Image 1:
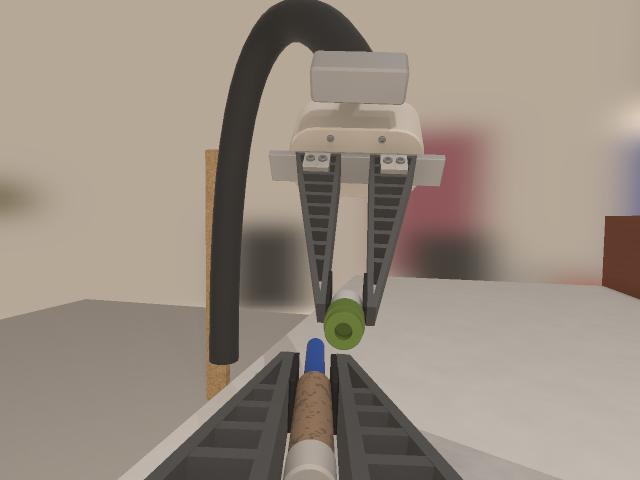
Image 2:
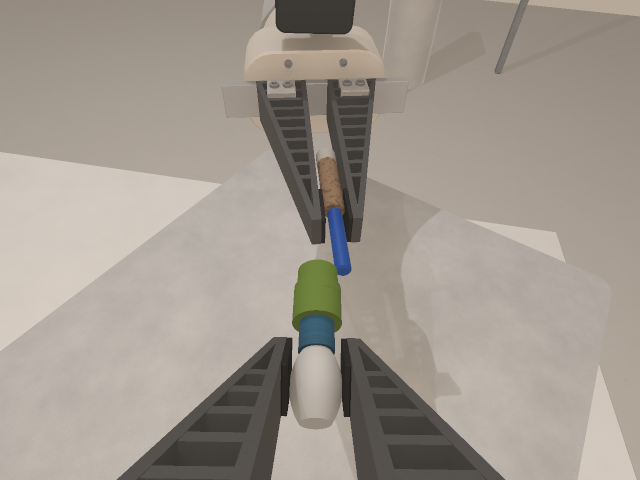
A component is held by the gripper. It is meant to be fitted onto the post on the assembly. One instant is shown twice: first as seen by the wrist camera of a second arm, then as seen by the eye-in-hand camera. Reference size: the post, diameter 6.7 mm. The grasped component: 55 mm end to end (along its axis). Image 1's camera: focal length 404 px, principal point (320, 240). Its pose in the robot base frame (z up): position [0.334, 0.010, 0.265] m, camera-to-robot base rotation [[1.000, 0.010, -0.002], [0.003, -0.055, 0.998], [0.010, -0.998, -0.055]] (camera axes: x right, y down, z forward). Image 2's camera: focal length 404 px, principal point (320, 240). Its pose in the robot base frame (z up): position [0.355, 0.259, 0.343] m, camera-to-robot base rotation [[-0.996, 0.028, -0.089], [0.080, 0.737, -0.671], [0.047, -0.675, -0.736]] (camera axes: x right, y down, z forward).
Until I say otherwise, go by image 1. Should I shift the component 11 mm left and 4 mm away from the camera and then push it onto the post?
Not yet. Tilt the component's tail end 5.1° left, pivoting on its leading end. Then make that move, and slide it straight on.
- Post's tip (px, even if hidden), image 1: (315, 345)
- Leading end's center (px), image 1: (343, 331)
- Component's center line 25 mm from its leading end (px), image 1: (345, 315)
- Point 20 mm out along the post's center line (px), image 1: (316, 330)
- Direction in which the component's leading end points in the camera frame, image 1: [-0.09, 0.06, -0.99]
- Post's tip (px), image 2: (343, 272)
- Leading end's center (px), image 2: (317, 271)
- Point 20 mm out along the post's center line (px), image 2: (350, 314)
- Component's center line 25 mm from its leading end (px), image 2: (316, 329)
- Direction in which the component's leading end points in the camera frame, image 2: [0.01, -0.73, 0.68]
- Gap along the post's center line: 3 mm
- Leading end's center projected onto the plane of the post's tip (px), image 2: (317, 265)
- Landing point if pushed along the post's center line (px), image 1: (343, 334)
